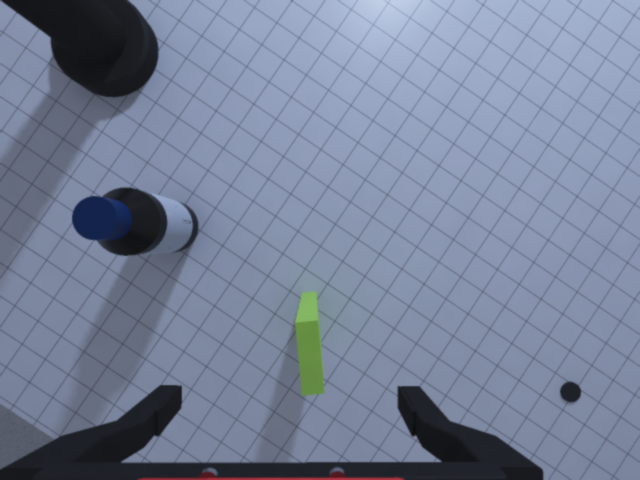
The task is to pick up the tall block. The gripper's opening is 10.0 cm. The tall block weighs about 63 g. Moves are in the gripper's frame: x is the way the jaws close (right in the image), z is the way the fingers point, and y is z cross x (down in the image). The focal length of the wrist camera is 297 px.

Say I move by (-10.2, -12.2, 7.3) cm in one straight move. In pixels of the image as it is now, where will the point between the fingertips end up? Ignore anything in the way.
(155, 169)

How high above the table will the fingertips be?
8.2 cm

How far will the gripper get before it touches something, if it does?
About 12.4 cm
